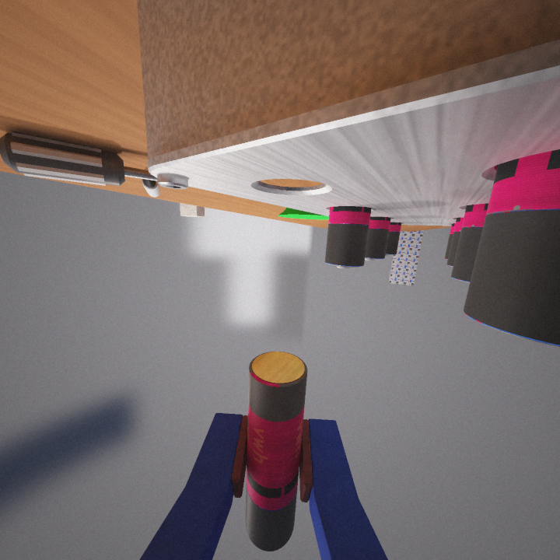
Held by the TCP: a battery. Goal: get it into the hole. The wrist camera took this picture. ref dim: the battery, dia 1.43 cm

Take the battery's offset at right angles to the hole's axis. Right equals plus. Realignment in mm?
1 mm

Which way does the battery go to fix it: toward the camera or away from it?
Away from the camera, 2 mm.
